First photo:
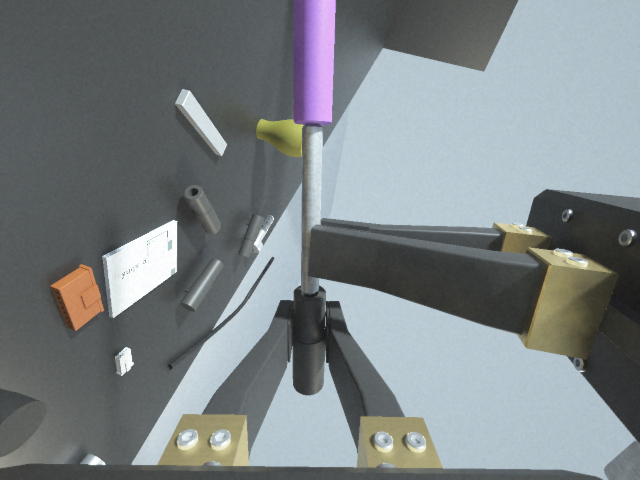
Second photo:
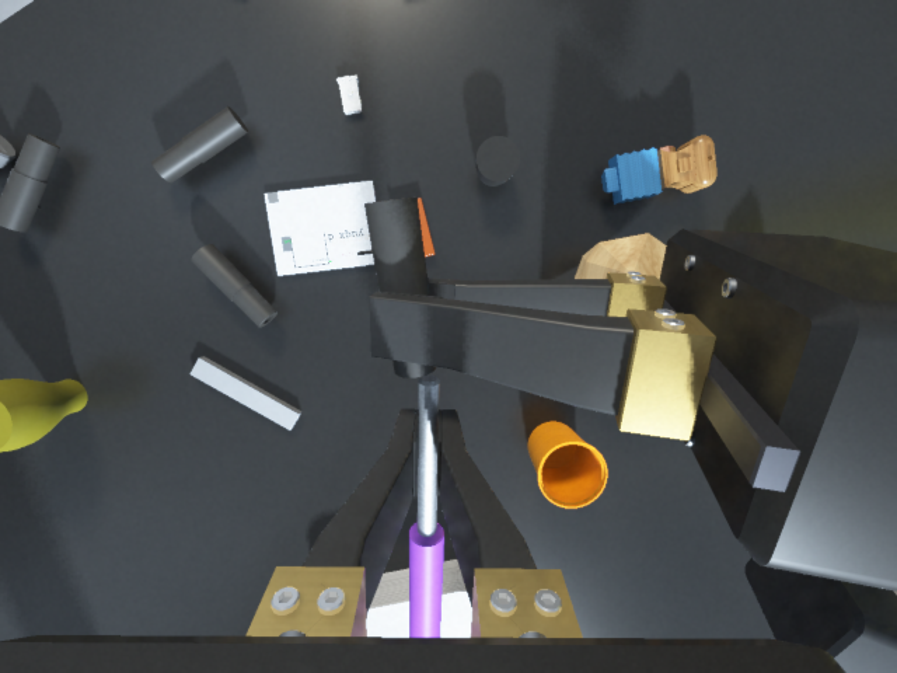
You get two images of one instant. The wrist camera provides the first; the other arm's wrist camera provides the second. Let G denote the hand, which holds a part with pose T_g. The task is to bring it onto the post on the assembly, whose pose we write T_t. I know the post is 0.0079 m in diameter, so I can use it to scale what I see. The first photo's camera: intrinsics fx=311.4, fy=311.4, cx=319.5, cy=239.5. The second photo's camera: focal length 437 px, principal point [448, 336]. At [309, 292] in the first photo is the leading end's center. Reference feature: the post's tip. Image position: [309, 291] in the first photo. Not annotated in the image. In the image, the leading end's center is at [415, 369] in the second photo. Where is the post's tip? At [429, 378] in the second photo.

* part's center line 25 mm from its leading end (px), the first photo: [309, 334]
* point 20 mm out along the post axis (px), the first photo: [309, 331]
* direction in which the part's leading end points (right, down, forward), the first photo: [0.03, -0.91, -0.42]
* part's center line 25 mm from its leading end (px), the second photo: [405, 301]
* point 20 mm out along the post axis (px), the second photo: [430, 324]
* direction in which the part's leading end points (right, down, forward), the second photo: [0.11, 0.94, 0.32]
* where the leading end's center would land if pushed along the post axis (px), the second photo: [415, 376]
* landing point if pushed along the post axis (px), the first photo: [309, 286]
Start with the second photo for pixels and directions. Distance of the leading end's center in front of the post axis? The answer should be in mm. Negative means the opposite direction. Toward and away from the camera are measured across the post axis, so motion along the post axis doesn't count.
-1.4
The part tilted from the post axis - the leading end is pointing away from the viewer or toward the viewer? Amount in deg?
2.5° toward
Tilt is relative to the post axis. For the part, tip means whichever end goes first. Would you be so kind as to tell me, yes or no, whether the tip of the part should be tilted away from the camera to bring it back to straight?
Yes
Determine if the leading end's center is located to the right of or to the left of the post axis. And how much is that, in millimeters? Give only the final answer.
4.9 mm left
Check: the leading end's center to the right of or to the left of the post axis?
left
